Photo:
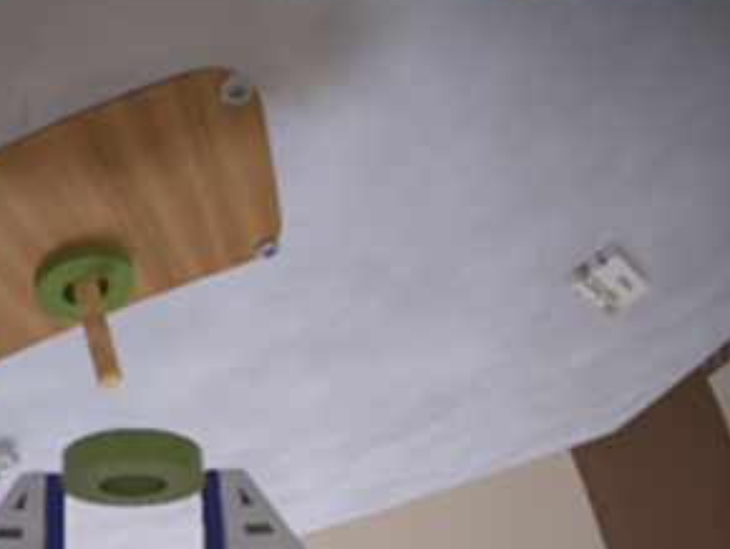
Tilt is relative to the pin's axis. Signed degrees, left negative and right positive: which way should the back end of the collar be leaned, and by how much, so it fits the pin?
+13°
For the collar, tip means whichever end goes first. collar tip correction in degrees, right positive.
-13
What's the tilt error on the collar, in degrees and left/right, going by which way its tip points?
13° right
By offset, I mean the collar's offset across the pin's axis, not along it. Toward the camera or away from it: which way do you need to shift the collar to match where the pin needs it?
Away
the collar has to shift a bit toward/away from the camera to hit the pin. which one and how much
away, 21 mm
